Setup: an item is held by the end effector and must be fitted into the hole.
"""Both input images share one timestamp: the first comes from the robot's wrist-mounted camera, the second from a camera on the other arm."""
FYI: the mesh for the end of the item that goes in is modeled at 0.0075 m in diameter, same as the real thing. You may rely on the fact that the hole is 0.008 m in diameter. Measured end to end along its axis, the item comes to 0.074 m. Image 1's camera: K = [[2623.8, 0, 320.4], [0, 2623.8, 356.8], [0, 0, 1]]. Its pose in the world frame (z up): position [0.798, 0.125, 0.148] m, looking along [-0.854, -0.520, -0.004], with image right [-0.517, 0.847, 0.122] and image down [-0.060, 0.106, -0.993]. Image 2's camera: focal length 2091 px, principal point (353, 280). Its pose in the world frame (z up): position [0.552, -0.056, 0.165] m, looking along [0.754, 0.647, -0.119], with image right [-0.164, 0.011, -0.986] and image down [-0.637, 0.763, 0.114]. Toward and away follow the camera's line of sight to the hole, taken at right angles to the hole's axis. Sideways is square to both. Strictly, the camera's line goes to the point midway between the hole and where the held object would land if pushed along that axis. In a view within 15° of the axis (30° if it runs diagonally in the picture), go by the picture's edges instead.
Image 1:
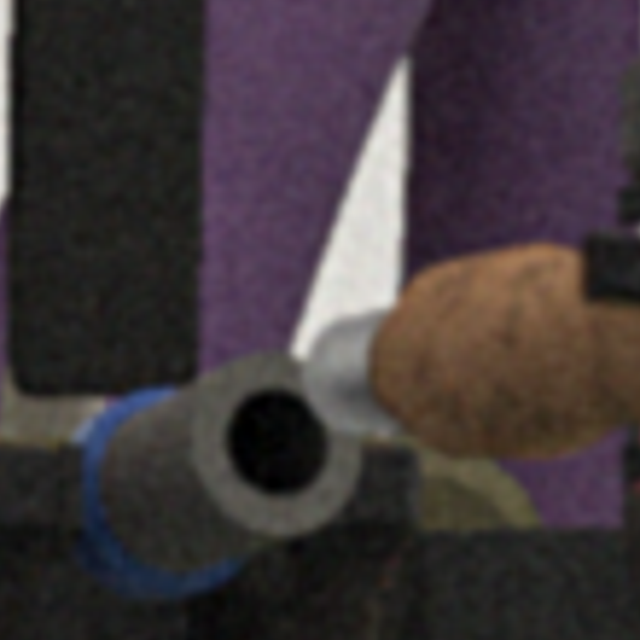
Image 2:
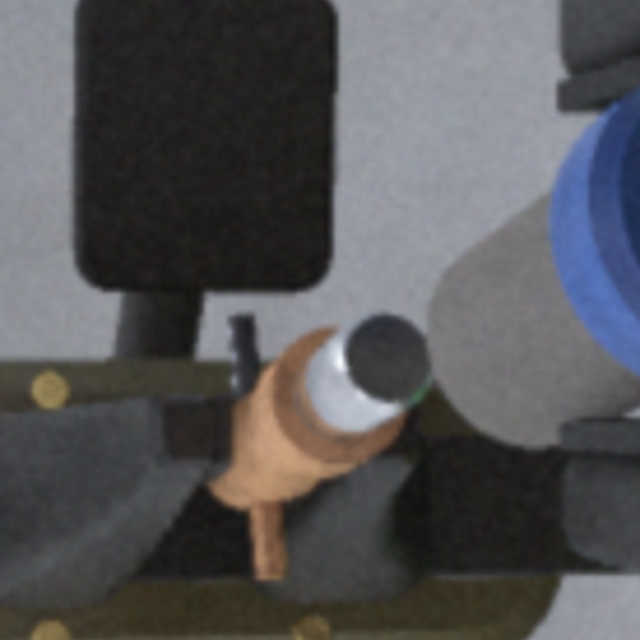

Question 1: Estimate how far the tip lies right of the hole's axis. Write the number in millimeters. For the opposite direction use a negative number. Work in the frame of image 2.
-0.3
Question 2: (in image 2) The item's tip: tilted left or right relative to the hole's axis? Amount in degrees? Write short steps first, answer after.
Tip at (387, 358)
50 mm back along its center line: (277, 442)
If it were straight, that would be at (194, 488)
The difference has a component of 79.6 px right
At about 10.39 px/mm, that's 79.6 / 10.39 = 7.7 mm
Its tail end leans asin(7.7 / 50) = 9° that way, so its tip points left
So: 9 deg left
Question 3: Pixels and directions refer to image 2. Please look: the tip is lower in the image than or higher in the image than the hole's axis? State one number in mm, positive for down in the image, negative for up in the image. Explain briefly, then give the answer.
Tip at (387, 358), hole at (526, 340)
Gap along the axis ≈ 22.6 mm
Pushed straight in, it lands at (519, 268)
Its miss has a component of 71.7 px up in the image
Scale that way ≈ 15.96 px/mm
Offset = 71.7 / 15.96 = 4.5 mm
So: -4.5
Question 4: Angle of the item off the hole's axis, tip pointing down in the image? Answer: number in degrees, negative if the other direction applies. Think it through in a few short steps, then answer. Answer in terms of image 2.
Tip at (387, 358)
50 mm back along its center line: (277, 442)
If it were straight, that would be at (194, 488)
The difference has a component of 49.7 px up in the image
At about 10.63 px/mm, that's 49.7 / 10.63 = 4.7 mm
Its tail end leans asin(4.7 / 50) = 5° that way, so its tip points down in the image
So: 5
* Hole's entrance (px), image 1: (277, 442)
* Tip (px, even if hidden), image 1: (354, 375)
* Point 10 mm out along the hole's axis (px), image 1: (336, 415)
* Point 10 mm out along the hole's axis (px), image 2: (461, 379)
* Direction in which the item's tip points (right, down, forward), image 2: [0.19, -0.19, -0.96]
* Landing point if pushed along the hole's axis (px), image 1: (217, 441)
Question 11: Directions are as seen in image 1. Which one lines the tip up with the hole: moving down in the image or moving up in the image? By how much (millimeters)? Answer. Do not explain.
1.8 mm down
